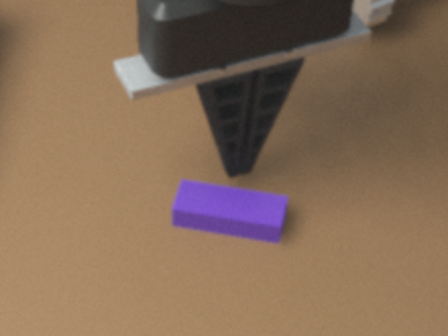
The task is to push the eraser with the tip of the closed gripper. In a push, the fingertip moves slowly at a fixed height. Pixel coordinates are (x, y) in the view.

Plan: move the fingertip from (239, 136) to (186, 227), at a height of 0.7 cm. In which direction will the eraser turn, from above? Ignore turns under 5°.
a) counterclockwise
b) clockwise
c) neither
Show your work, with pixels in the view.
In the view, it goes mostly down.
The center of mass is at (229, 211).
The push's line passes left of the center of mass.
Pushing down, left of the center of mass, turns it counterclockwise.
Answer: a
